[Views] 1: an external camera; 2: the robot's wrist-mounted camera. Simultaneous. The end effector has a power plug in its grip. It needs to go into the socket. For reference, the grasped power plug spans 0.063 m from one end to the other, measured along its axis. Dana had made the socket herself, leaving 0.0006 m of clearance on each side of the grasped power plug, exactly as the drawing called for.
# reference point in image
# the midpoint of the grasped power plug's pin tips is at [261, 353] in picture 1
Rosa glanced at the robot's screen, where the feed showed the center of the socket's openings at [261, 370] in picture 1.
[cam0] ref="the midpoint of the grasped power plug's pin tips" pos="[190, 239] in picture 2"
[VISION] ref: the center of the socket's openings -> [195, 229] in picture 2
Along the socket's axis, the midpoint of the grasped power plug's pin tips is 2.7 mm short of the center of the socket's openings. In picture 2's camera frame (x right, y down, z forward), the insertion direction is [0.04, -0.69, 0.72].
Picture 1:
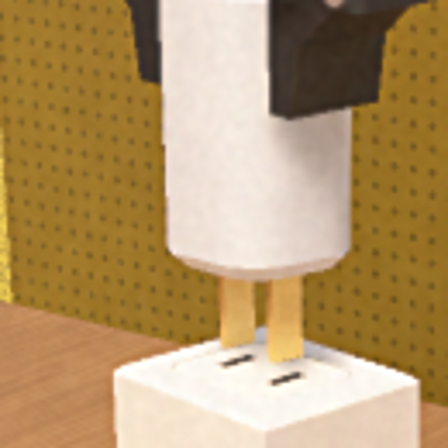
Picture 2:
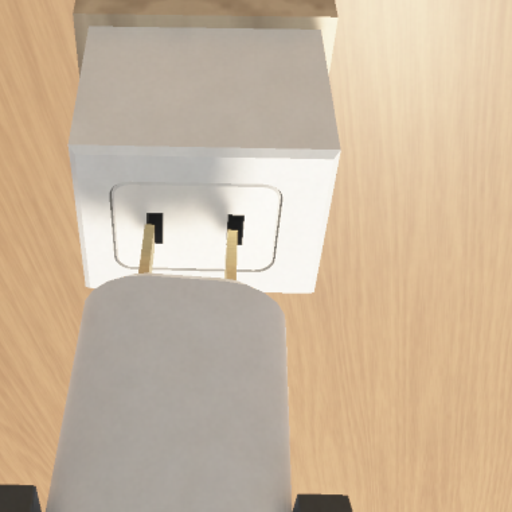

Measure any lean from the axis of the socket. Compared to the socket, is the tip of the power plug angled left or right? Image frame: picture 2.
Right.
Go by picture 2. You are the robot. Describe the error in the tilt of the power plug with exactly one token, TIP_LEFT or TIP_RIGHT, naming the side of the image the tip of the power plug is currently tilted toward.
TIP_RIGHT
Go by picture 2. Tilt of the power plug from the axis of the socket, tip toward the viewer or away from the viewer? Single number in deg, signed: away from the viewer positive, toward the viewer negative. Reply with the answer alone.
2
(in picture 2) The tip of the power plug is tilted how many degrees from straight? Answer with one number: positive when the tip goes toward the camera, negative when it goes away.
-2°
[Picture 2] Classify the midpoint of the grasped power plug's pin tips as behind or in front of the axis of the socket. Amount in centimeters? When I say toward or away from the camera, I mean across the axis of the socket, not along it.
0.07 cm in front
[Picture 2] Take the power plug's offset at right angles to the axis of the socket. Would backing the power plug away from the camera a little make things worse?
No
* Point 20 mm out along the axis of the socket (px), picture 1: [258, 256]
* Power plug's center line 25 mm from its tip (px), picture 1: [258, 208]
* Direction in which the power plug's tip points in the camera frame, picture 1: [0.00, 0.95, 0.31]
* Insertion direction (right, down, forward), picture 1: [0.00, 0.93, 0.36]
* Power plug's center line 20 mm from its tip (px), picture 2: [182, 347]
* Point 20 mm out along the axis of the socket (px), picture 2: [193, 337]
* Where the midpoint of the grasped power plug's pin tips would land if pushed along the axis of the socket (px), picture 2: [190, 226]
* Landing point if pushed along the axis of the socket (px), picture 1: [261, 368]
